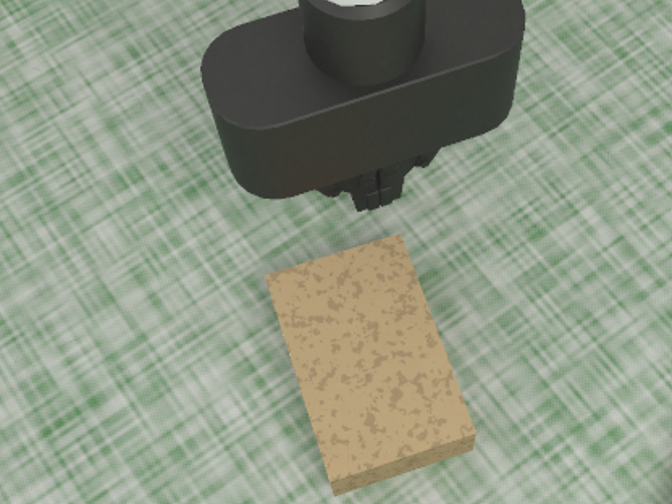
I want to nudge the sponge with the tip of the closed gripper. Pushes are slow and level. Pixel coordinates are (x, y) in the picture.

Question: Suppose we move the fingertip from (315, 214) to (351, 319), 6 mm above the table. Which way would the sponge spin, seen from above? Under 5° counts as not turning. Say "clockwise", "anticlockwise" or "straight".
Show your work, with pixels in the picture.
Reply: In the picture, it goes mostly down.
The center of mass is at (368, 362). Projected to the push's height, it's at (368, 368).
The push's line passes through the center of mass.
Pushing down, through the center of mass, slides it with almost no turn.
Answer: straight
